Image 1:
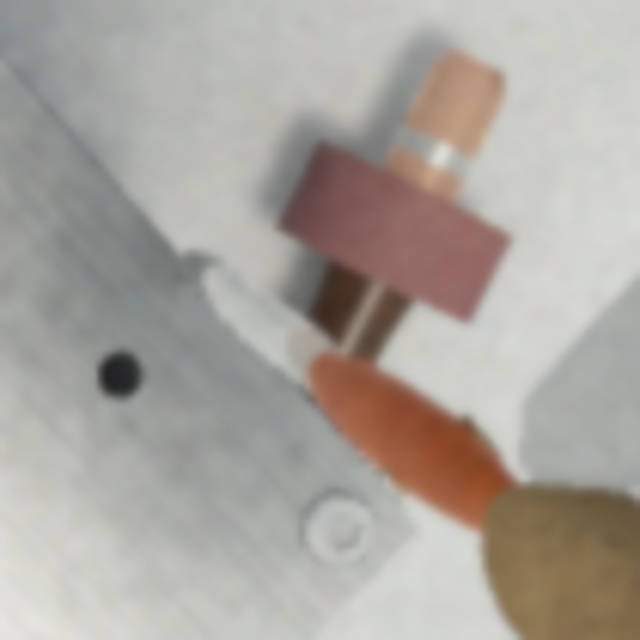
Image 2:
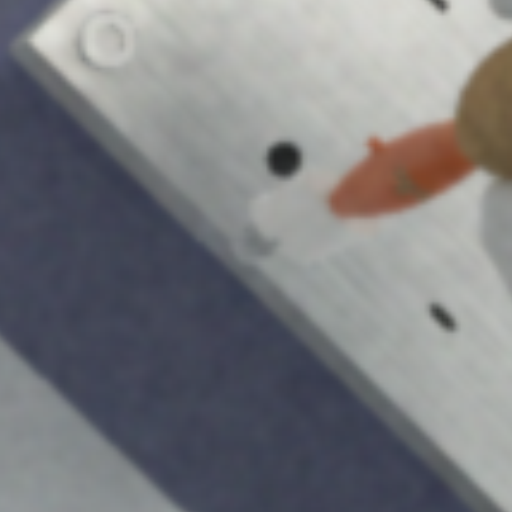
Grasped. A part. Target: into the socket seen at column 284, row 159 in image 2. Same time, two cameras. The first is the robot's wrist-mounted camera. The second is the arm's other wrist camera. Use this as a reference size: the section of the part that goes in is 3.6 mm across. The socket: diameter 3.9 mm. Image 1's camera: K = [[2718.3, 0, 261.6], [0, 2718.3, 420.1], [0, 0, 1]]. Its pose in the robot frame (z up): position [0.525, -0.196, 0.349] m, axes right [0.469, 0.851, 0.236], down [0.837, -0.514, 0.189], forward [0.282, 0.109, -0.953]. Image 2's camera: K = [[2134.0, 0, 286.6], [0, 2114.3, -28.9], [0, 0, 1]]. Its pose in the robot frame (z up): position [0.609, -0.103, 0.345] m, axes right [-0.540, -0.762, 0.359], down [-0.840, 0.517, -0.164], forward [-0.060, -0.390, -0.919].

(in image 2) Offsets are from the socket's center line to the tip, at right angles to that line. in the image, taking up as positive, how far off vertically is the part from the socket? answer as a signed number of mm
-9.1 mm

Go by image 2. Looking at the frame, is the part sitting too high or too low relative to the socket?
Too low

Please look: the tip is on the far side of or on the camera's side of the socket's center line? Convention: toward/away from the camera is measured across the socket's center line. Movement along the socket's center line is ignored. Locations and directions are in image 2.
camera's side

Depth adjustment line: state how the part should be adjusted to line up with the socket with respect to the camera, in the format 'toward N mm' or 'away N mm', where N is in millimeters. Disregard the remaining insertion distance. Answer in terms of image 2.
away 4.5 mm

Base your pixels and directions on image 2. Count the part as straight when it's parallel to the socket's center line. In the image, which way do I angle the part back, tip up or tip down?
Tip up

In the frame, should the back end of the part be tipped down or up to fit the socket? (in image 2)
down

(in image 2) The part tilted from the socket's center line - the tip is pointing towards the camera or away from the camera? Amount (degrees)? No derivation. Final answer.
away, 1°

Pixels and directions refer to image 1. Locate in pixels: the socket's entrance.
[121, 375]

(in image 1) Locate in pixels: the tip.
[196, 269]

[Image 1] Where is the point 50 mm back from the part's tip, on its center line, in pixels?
[421, 446]

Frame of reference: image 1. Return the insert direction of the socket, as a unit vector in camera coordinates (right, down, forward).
[-0.31, -0.12, 0.94]

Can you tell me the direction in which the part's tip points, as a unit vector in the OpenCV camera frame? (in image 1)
[-0.30, -0.27, 0.91]

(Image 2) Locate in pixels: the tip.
[249, 247]

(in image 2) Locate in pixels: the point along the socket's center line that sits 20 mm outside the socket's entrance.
[346, 157]

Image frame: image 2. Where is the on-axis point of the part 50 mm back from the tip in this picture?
[413, 168]

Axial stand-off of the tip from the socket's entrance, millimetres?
3.1 mm

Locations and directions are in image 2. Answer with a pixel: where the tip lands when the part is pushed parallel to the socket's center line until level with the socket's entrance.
[240, 246]

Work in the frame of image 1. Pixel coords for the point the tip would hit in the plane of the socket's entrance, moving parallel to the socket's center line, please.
[185, 266]

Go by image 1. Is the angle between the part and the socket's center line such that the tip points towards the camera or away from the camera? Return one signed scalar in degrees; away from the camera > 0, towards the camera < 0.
-3

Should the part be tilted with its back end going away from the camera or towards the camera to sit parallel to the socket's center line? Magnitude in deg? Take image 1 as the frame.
towards, 3°

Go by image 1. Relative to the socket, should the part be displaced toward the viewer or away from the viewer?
Toward the viewer

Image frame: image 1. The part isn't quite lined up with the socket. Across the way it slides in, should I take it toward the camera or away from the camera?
toward

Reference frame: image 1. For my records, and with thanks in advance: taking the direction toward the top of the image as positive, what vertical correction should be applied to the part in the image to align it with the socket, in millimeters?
-9.9 mm

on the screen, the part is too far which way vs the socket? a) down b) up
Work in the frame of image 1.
b
